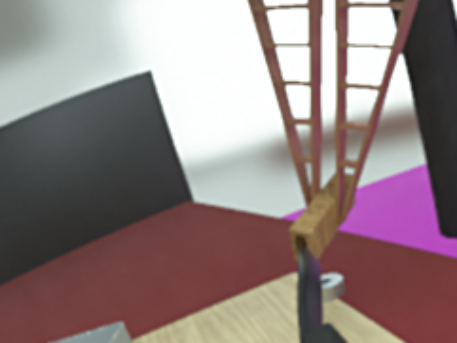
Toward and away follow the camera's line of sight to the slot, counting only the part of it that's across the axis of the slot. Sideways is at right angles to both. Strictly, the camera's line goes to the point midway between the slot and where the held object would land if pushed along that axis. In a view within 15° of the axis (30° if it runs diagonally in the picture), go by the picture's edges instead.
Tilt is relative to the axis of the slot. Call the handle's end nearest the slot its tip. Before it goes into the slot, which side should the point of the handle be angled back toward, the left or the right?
It should be angled back toward the right.
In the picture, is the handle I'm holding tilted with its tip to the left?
Yes
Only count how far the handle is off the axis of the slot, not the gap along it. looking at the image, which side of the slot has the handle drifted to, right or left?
right
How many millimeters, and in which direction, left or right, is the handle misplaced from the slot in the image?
4.4 mm, right
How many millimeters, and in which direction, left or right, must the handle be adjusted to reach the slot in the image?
4.4 mm, left
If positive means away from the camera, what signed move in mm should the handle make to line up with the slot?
+3.8 mm
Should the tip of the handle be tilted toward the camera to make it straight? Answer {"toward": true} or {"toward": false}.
{"toward": true}
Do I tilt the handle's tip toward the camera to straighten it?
Yes.
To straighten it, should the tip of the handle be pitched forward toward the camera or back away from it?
The tip should be pitched forward toward the camera.
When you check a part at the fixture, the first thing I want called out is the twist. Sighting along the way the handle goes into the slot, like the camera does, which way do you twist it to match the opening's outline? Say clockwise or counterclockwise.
clockwise
